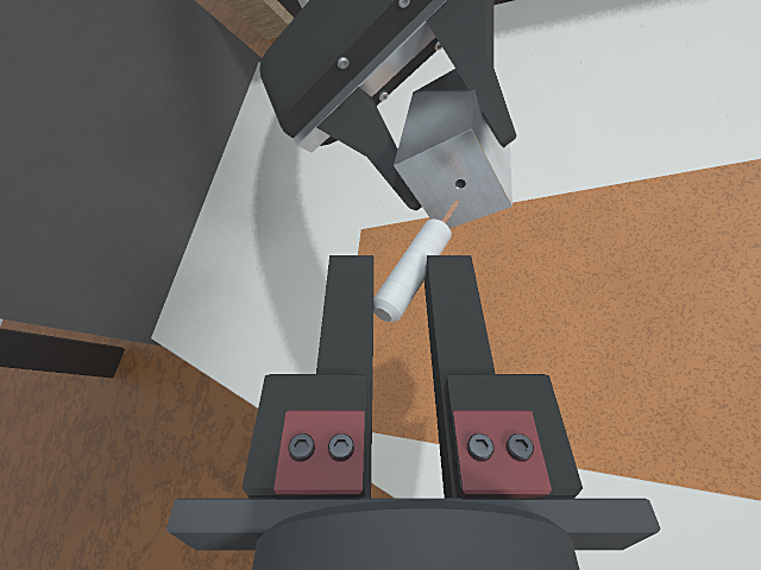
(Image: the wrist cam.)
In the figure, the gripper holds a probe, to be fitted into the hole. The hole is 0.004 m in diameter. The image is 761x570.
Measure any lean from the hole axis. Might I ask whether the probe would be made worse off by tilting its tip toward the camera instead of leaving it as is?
Yes
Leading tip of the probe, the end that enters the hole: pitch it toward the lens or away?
Away
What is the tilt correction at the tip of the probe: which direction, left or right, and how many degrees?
Left, 19.8°
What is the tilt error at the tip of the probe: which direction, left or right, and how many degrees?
Right, 19.8°
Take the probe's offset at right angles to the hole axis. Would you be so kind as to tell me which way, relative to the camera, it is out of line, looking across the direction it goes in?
Away from the camera
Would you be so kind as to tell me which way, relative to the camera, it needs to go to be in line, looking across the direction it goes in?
Toward the camera
